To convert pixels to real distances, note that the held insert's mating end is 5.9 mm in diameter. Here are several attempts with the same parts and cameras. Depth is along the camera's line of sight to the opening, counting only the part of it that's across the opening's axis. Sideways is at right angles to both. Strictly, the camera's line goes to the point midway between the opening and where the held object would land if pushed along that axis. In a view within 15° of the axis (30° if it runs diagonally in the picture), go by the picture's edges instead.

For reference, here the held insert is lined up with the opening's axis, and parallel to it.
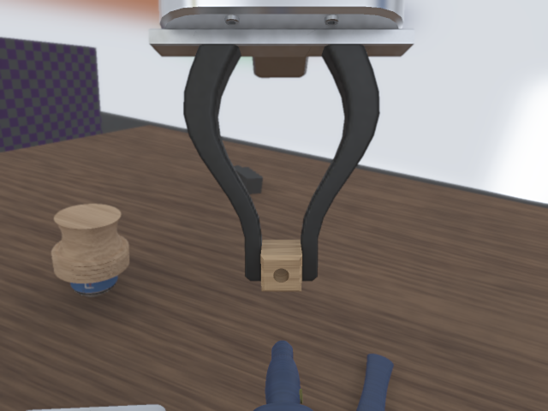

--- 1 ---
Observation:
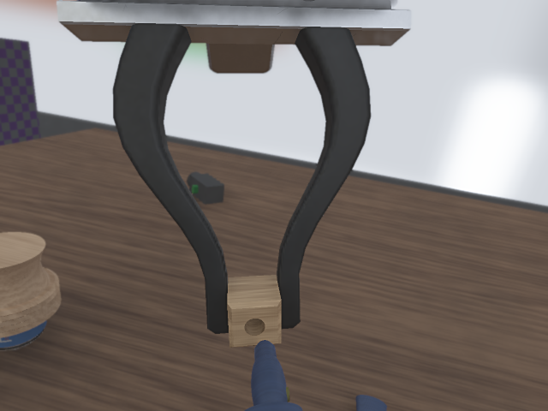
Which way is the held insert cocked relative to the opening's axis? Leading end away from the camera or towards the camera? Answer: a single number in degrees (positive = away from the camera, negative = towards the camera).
0
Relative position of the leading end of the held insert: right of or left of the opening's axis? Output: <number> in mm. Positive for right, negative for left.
2
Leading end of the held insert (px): (264, 346)
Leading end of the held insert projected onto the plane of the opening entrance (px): (262, 328)

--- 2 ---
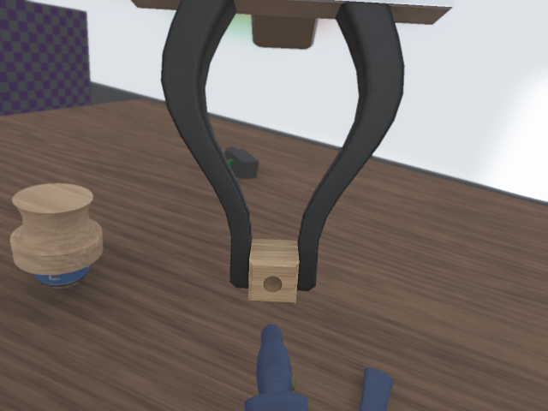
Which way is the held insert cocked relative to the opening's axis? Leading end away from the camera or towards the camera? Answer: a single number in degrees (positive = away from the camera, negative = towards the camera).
-3
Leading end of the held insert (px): (271, 330)
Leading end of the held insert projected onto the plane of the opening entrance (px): (272, 289)

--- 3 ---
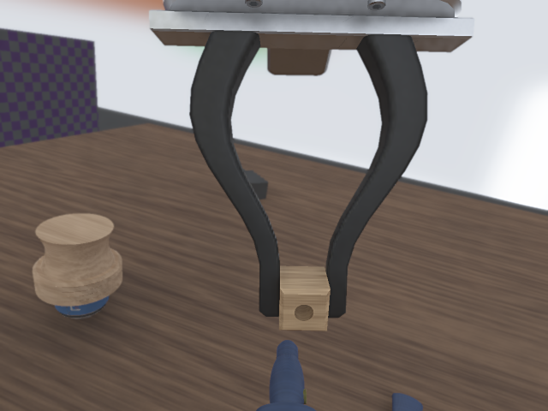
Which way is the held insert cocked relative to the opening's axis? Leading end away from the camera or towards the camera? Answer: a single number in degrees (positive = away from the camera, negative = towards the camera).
0
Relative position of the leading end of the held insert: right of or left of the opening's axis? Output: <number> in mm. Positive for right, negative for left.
-6
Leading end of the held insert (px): (287, 345)
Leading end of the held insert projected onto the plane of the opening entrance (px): (286, 313)

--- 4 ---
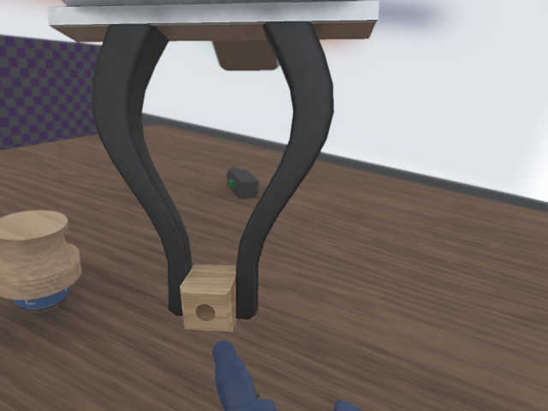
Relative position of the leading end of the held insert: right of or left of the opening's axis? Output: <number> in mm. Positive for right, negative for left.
8
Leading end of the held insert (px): (221, 346)
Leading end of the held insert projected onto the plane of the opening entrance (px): (232, 314)

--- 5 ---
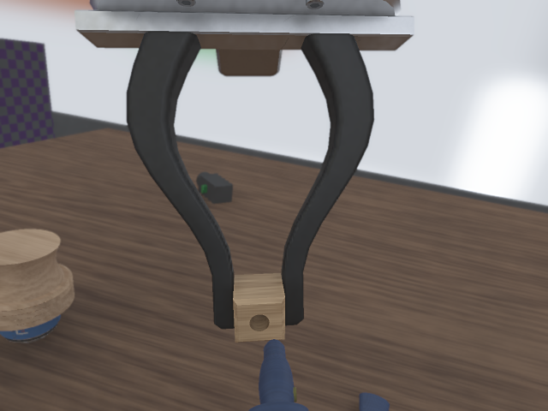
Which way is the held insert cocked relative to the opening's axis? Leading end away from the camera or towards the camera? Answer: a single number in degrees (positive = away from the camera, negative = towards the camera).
0
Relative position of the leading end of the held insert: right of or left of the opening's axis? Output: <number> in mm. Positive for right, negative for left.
4
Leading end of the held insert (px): (273, 345)
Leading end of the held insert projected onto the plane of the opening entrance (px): (271, 320)

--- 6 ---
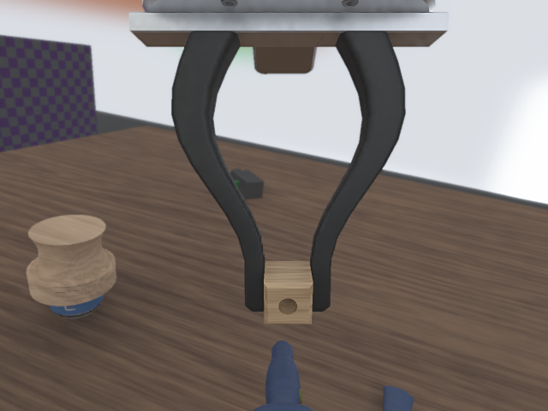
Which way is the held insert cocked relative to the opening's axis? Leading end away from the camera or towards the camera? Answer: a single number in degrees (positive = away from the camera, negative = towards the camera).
0
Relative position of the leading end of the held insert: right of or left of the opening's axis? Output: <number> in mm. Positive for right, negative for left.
-2
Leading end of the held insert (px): (282, 346)
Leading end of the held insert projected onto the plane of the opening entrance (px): (281, 309)

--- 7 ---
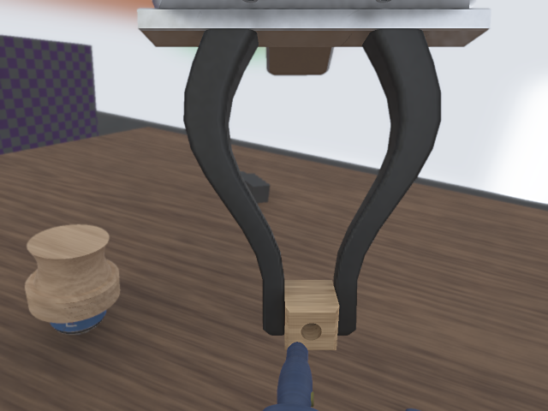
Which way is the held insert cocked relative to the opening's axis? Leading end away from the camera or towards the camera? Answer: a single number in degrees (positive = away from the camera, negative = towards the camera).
1
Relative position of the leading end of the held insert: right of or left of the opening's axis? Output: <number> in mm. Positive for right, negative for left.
-4
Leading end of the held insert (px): (297, 348)
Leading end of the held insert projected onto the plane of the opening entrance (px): (296, 332)
